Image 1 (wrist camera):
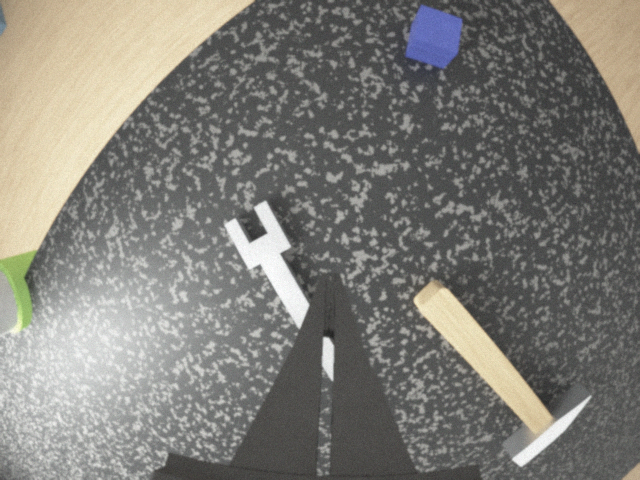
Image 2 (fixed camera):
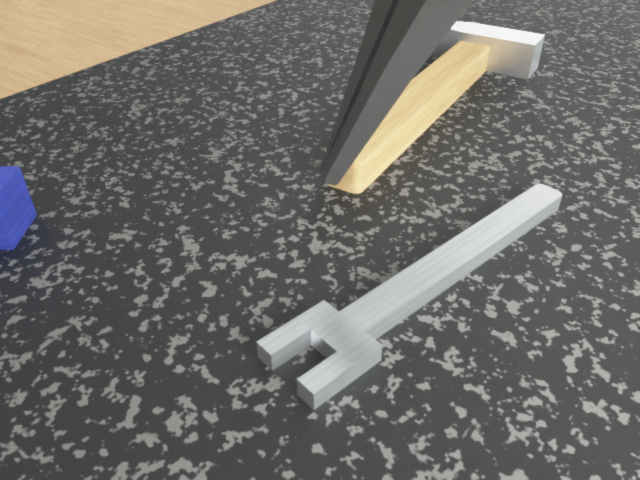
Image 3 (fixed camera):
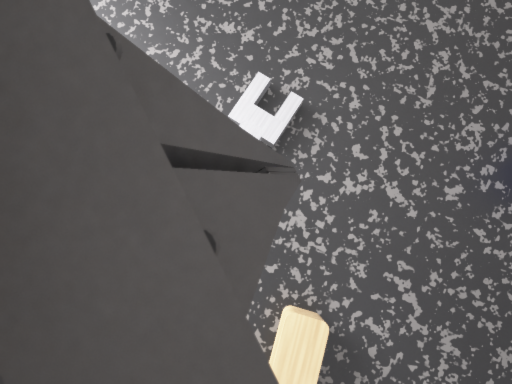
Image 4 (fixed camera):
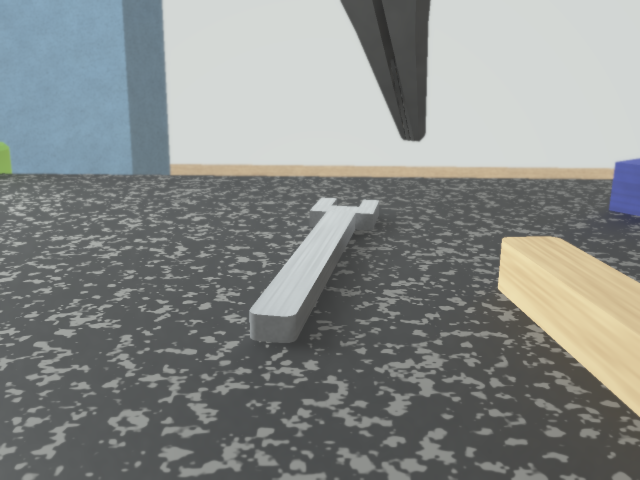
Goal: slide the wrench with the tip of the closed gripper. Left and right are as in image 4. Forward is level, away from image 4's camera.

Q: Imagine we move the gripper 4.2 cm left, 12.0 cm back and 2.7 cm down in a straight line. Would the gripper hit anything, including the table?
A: No.
